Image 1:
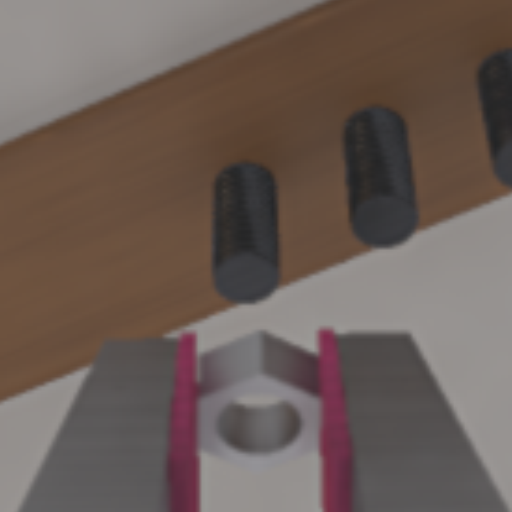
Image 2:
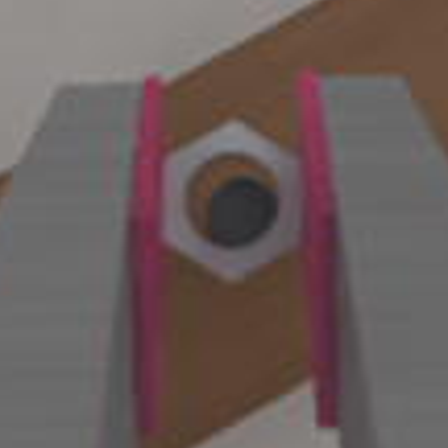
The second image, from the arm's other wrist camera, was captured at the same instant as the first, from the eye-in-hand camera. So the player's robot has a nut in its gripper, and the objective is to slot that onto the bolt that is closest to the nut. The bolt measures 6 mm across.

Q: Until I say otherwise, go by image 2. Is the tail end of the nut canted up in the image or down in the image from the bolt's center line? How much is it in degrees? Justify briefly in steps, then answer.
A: Leading end at [232, 203]
10 mm back along its center line: [231, 196]
If it were straight, that would be at [231, 196]
The difference has a component of 0.0 px up in the image
At about 15.06 px/mm, that's 0.0 / 15.06 = 0.0 mm
Its tail end leans asin(0.0 / 10) = 0° that way
So: 0°

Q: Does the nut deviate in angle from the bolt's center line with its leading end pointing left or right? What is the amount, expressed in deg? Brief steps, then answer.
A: Leading end at [232, 203]
10 mm back along its center line: [231, 196]
If it were straight, that would be at [231, 196]
The difference has a component of 0.0 px left
At about 14.66 px/mm, that's 0.0 / 14.66 = 0.0 mm
Its tail end leans asin(0.0 / 10) = 0° that way
So: 0°

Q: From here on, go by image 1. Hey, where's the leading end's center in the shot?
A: [258, 377]

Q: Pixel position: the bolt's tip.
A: [246, 281]

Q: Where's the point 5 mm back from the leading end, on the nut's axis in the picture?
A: [259, 423]

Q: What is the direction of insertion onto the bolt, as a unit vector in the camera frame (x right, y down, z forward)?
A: [-0.03, -0.53, 0.85]

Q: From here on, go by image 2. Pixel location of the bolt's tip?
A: [243, 215]

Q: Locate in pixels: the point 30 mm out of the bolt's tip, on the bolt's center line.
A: [244, 194]

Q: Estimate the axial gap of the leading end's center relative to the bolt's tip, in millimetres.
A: 10.8 mm

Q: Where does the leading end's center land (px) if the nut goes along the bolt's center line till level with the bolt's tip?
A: [232, 210]

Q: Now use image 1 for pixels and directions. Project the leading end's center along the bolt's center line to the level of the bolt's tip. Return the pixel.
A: [256, 283]

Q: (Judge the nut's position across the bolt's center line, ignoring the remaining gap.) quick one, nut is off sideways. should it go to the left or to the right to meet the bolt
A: to the left

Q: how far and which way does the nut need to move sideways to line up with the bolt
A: 0.8 mm left
